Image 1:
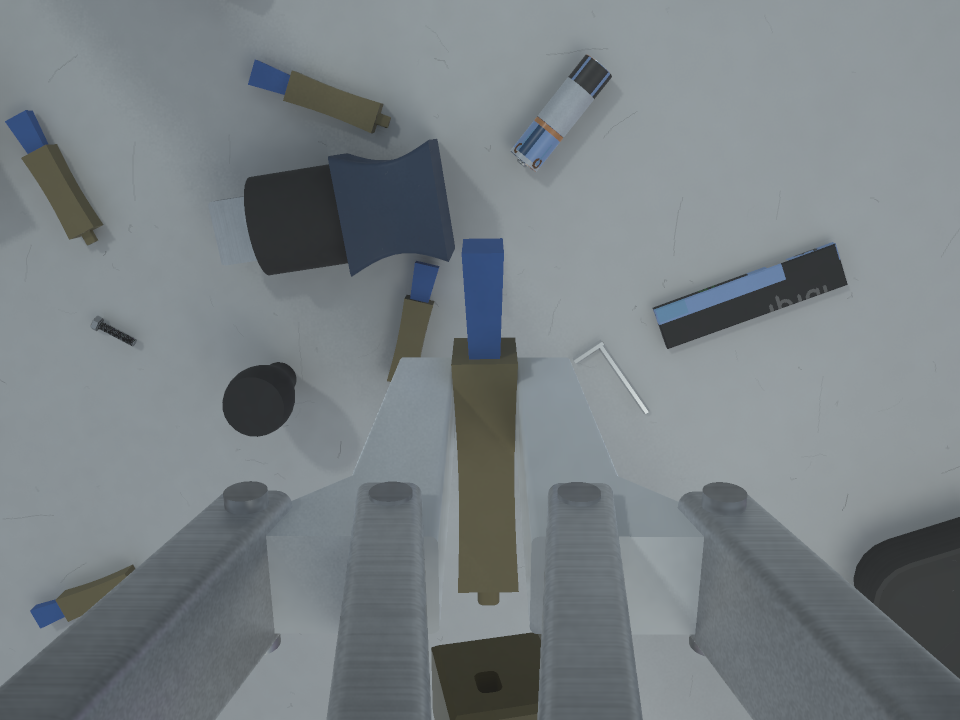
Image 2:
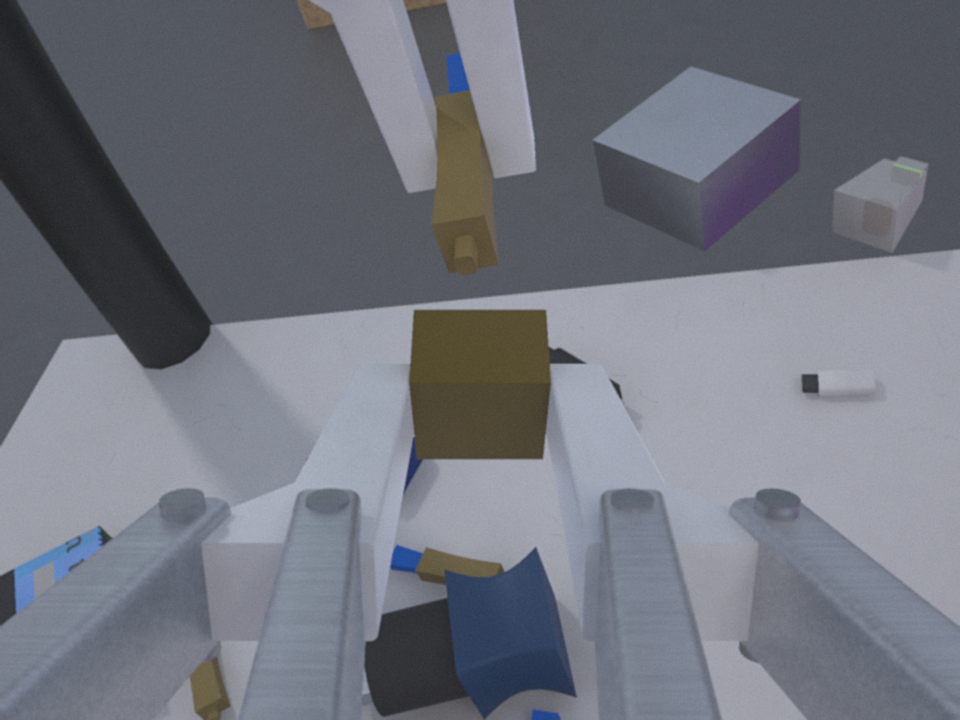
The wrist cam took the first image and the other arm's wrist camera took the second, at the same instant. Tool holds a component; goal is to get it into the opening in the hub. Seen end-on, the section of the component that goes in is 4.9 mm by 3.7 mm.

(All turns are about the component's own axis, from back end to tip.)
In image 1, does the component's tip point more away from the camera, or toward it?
Away

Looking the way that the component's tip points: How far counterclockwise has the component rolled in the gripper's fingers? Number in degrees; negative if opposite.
0
